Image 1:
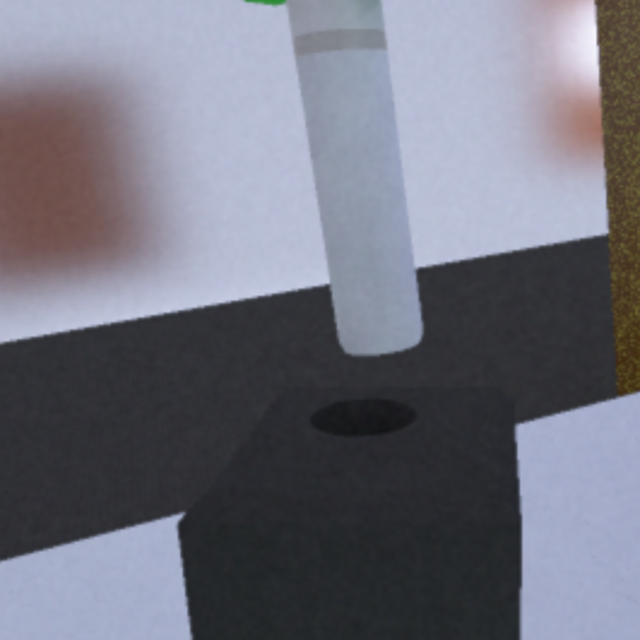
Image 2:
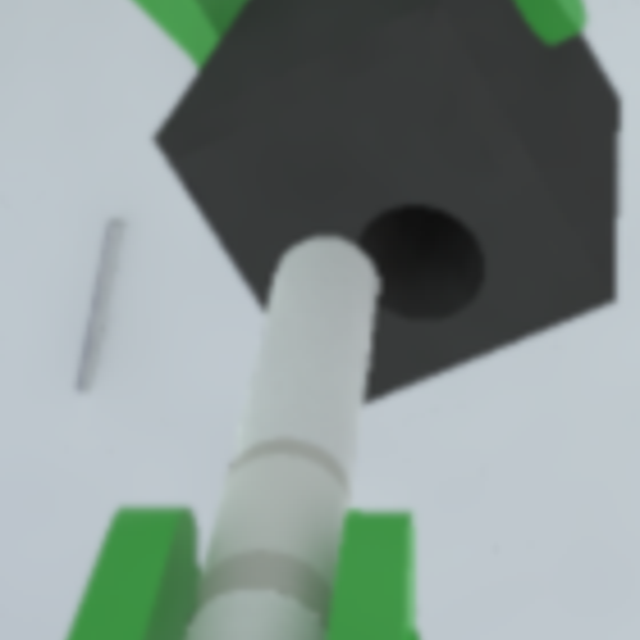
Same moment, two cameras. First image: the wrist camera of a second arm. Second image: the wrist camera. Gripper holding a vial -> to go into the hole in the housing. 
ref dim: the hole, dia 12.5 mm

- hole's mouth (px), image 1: (364,416)
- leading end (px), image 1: (382,345)
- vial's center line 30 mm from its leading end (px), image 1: (340,41)
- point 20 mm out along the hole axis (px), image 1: (355,246)
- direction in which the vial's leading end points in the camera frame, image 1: [0.10, 0.96, 0.26]
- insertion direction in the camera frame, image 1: [0.00, 0.96, 0.29]
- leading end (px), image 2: (327,278)
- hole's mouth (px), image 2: (419,263)
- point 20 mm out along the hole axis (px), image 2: (385,392)
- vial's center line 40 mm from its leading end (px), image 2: (265,613)
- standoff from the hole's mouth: 10.7 mm
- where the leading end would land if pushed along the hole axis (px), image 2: (349,217)
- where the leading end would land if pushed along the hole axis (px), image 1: (386,439)

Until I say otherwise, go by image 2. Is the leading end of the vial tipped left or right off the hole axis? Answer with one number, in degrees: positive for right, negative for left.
-5

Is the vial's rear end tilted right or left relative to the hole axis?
right

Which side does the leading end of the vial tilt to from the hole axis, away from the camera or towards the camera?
away

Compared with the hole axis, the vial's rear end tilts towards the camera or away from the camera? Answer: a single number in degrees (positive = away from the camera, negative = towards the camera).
-3

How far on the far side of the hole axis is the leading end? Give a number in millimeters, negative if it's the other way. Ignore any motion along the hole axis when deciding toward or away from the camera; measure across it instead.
-2.4

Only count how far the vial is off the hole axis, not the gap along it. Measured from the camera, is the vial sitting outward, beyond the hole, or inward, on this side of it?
Inward
